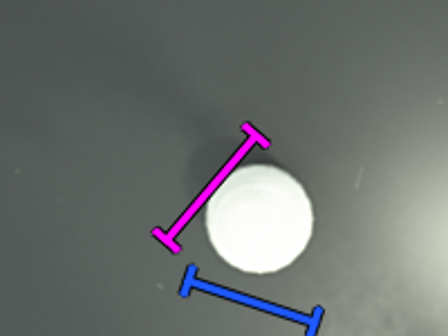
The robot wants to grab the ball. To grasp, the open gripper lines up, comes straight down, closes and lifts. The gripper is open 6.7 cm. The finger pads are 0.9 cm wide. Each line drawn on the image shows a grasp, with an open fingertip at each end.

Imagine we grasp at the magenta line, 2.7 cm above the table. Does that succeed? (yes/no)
no
